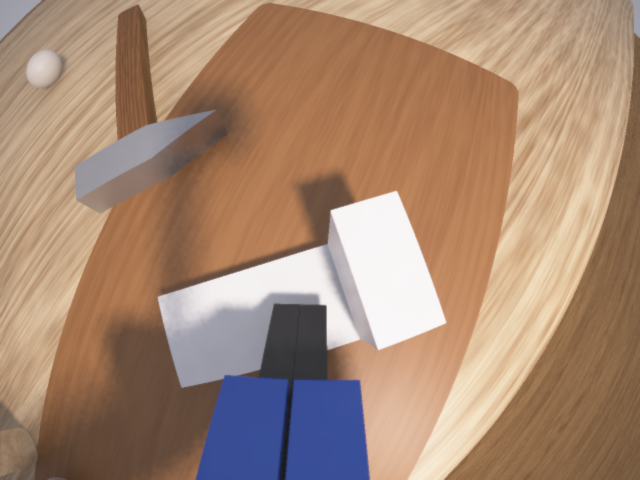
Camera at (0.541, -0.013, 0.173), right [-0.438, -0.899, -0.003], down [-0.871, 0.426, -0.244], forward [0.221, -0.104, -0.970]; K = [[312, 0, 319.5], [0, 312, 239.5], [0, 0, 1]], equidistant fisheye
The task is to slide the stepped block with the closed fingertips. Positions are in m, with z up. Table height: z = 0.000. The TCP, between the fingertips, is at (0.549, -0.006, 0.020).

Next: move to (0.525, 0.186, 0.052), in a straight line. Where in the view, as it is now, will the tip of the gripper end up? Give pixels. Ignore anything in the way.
(30, 457)

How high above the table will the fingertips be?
0.052 m

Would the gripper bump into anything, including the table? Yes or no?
No

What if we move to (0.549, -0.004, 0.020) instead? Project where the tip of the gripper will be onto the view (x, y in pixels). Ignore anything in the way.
(298, 311)

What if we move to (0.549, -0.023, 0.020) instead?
(332, 294)

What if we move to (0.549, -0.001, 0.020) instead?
(292, 314)
